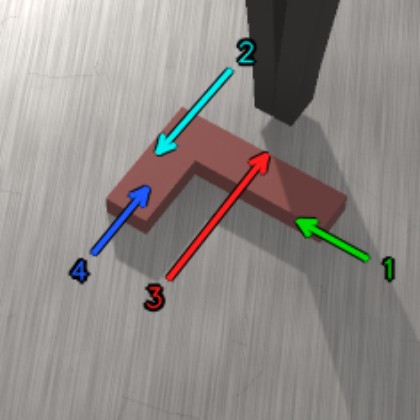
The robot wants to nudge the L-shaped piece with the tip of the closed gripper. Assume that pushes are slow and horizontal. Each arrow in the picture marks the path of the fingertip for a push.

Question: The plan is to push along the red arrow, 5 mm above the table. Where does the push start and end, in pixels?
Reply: From (169, 277) to (266, 155)

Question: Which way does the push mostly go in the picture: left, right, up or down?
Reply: up

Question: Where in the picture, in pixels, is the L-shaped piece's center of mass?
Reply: (219, 177)

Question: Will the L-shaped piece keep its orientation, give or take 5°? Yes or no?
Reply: No
